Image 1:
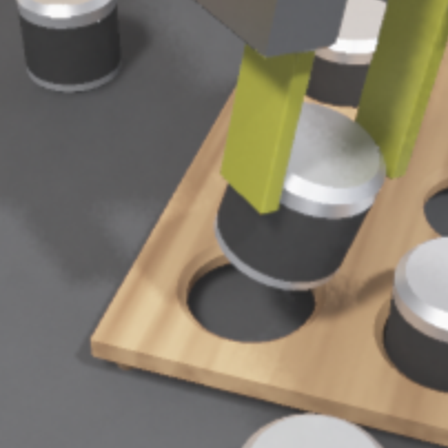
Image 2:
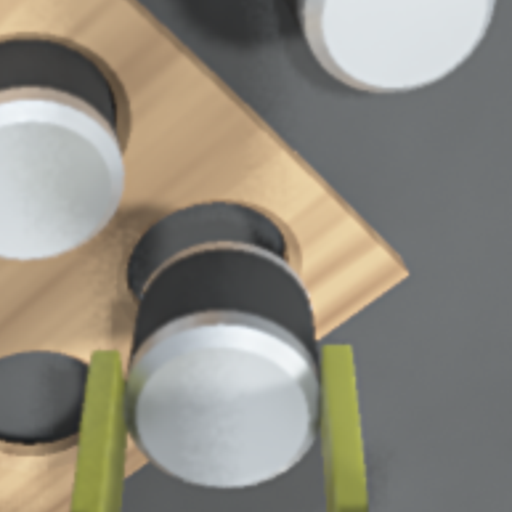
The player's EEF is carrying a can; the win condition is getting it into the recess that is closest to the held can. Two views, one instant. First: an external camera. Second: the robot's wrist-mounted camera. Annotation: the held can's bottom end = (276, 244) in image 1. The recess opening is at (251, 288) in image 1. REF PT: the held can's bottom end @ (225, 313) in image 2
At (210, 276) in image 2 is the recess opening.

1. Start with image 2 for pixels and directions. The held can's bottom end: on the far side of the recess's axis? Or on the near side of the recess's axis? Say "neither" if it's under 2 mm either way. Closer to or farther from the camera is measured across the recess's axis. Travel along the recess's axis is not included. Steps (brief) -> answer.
Image 2: leading end at (225, 313), recess at (210, 276)
Image 1: leading end at (276, 244), recess at (251, 288)
Let g be the gap along the axis, d the offset away from image 2's camera, and s the offset to the right in image 2
s ≈ 0.8 mm
In image 2 it looks 6.2 mm out along the axis: 0.65 g + 0.76 d = 6.2
In image 1 it looks 4.9 mm across the axis (right is positive): -0.7 d - 0.71 s = 4.9
Solving: g = 18.7 mm, d = -7.8 mm
Answer: near side
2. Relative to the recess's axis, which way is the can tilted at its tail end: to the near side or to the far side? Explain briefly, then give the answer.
Leading end at (225, 313)
20 mm back along its center line: (223, 386)
If it were straight, that would be at (251, 405)
The difference has a component of 21.7 px to the near side
At about 4.77 px/mm, that's 21.7 / 4.77 = 4.5 mm
Its tail end leans asin(4.5 / 20) = 13° that way, so its leading end points to the far side
Answer: near side
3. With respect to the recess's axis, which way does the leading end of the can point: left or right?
right
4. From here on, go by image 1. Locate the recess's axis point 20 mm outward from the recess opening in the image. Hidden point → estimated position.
(252, 219)
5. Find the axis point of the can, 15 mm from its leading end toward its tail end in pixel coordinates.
(299, 193)
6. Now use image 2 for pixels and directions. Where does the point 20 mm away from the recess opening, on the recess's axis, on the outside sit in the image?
(231, 355)
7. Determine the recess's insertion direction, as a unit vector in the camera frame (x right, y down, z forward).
[-0.20, -0.71, 0.68]
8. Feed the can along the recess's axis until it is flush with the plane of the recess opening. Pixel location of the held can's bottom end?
(205, 241)
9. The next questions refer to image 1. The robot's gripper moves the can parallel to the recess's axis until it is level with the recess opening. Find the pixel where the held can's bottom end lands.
(273, 308)
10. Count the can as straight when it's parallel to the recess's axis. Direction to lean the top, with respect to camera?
Away from the camera.
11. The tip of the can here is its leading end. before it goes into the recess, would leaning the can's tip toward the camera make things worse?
no
